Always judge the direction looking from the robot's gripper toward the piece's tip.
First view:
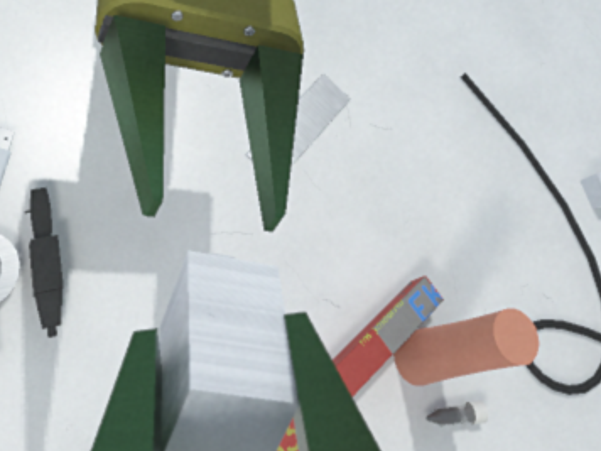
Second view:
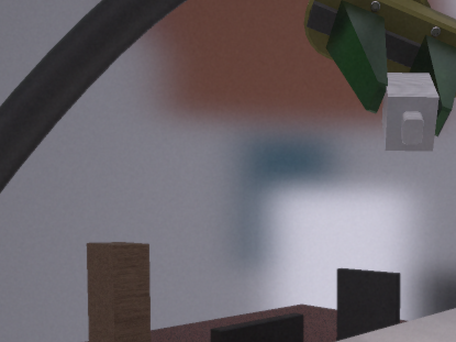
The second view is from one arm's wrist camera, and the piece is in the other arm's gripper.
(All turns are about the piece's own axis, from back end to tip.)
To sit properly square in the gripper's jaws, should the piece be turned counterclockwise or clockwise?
counterclockwise
